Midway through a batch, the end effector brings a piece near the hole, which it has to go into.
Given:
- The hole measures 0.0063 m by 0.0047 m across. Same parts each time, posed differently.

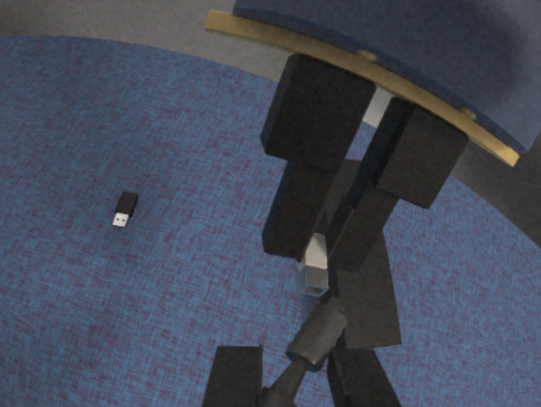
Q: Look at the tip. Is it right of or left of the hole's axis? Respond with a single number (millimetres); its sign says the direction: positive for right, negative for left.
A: 8.7
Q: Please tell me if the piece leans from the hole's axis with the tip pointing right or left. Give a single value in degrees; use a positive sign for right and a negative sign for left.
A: 28
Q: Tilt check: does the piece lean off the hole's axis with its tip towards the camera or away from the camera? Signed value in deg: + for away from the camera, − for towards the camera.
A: 14
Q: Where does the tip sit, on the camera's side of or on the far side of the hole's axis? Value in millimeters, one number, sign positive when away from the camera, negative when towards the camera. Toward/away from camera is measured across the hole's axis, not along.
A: 3.2

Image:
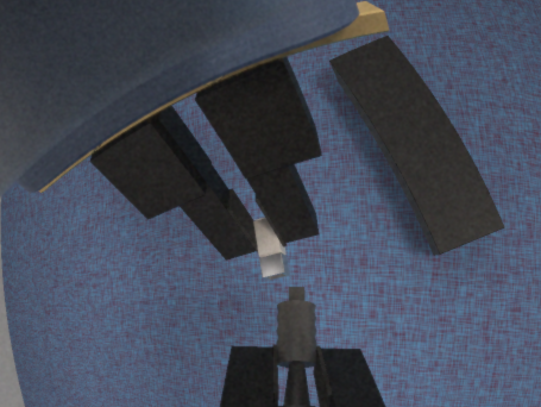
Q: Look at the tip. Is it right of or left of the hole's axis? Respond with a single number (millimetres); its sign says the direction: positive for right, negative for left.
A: 6.3
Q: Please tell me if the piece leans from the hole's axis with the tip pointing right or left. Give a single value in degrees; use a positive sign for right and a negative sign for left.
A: 9
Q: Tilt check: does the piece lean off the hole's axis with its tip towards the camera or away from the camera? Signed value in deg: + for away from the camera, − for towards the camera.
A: 17
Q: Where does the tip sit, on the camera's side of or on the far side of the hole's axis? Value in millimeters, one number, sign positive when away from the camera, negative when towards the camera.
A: -7.2
